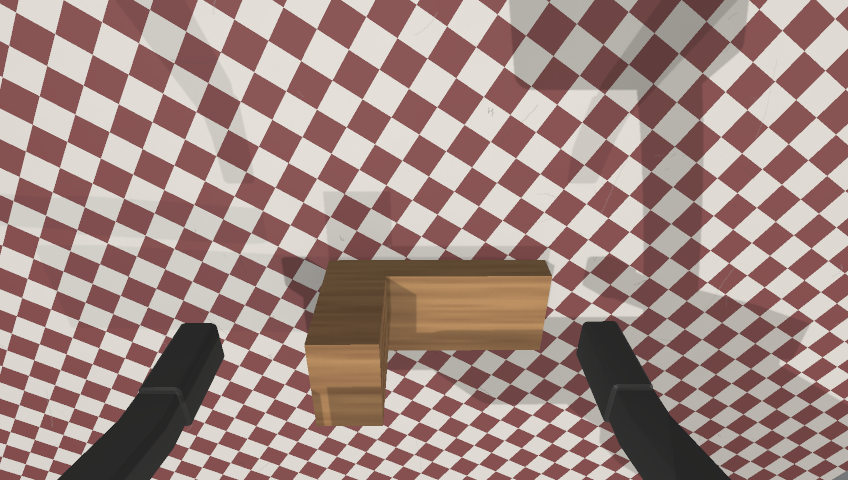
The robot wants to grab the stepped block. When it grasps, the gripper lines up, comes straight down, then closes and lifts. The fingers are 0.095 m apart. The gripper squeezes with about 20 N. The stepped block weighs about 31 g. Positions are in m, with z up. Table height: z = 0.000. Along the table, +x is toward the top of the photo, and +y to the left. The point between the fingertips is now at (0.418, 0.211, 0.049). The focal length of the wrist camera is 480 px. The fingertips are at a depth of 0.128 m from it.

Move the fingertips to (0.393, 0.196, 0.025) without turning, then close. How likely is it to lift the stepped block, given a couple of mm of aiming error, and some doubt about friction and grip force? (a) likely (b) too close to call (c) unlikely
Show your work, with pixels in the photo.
Open fingertips: (307, 349) and (590, 347)
Their height above the table: 0.025 m
Way in: clear.
The fingers overlap it by 0.019 m from their tips.
Width at the pads: 0.020 m
Once gripped, the pads press on it head-on.
Weight: about 31 g
Center of mass: (400, 324), 0.015 m horizontally from the middle of where it's gripped
The pads can hold that.
Answer: a
